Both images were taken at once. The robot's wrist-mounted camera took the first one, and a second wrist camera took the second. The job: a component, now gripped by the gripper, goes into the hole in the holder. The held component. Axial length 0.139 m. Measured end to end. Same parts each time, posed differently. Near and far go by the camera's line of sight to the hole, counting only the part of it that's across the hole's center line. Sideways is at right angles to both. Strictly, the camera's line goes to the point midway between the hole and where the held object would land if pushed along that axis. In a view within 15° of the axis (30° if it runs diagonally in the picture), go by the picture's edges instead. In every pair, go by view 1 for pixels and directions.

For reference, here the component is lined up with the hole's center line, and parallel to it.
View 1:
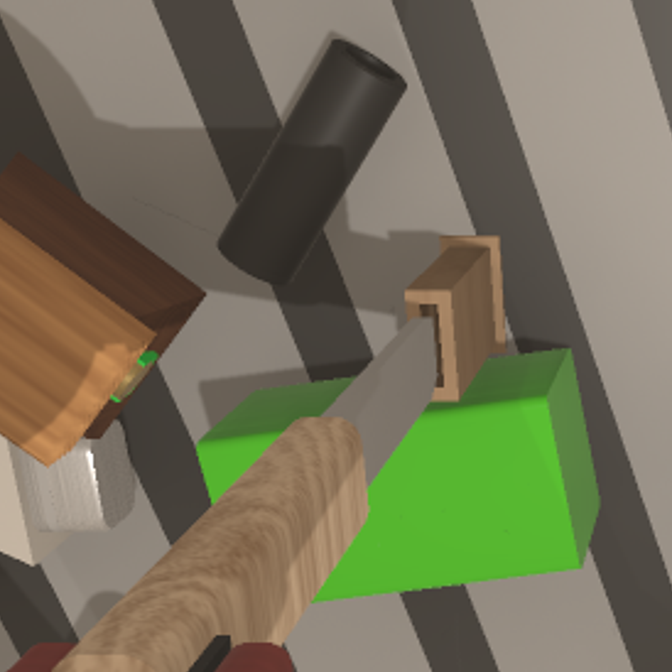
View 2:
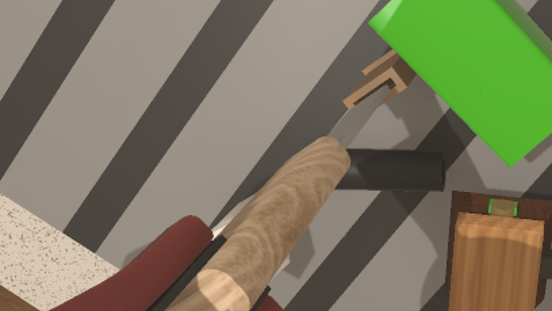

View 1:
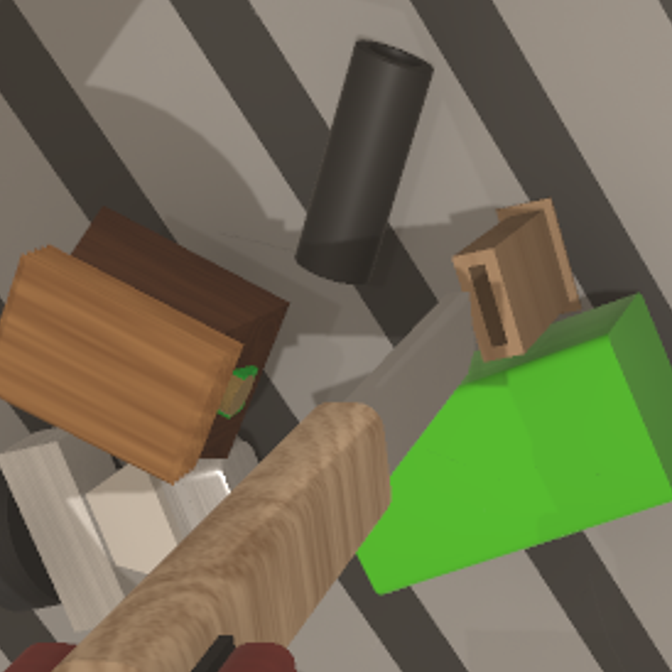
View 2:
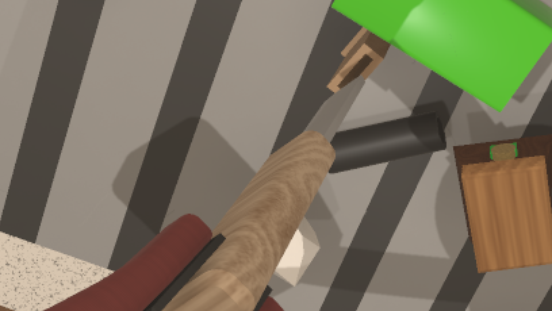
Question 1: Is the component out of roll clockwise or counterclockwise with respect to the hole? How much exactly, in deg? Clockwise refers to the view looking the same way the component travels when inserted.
Clockwise, 13°
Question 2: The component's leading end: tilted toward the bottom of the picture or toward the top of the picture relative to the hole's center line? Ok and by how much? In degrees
Up, 2°
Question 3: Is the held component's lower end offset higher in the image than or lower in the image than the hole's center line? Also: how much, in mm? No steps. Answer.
0 mm

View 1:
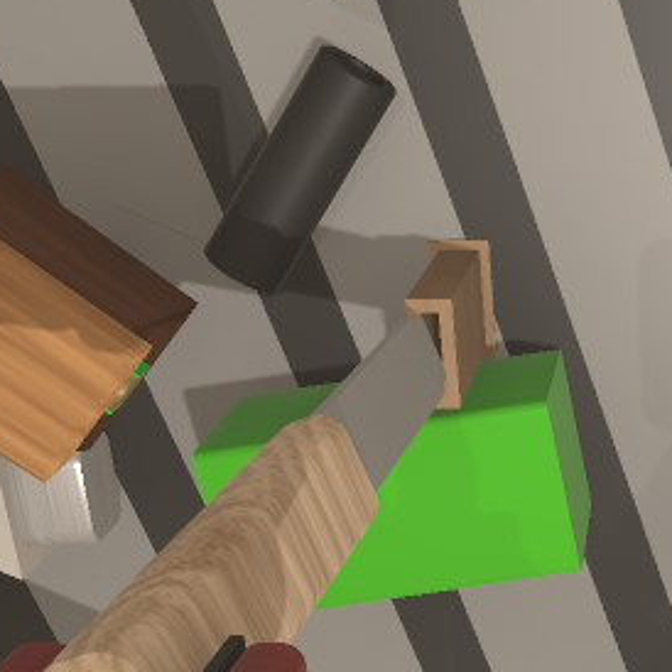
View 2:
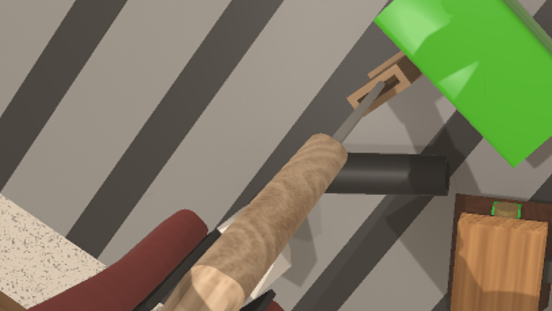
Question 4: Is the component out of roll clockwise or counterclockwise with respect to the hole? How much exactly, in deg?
Counterclockwise, 19°
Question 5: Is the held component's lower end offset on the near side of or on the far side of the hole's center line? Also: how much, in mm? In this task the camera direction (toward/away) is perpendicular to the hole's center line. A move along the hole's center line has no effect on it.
Near side, 1 mm

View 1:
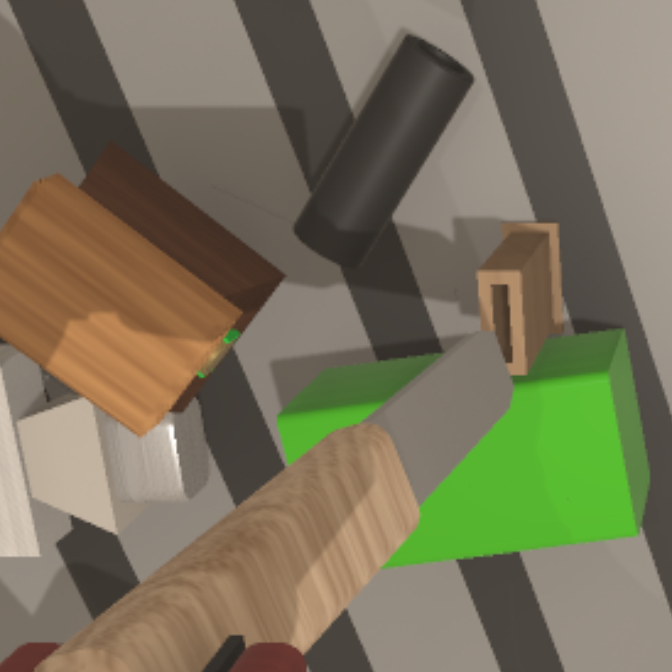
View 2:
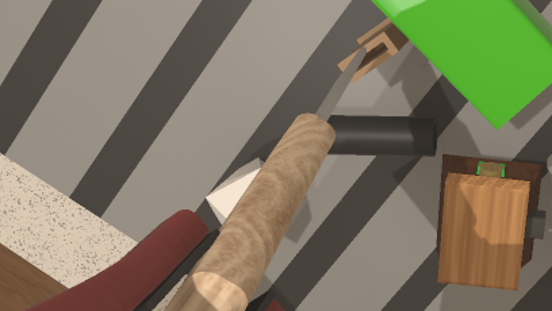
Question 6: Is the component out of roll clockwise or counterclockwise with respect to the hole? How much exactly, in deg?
Counterclockwise, 17°
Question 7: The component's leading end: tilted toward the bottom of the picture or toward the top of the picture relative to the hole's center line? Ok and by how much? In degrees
Down, 1°
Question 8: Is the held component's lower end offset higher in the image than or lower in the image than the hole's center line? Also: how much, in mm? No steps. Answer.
Lower, 2 mm
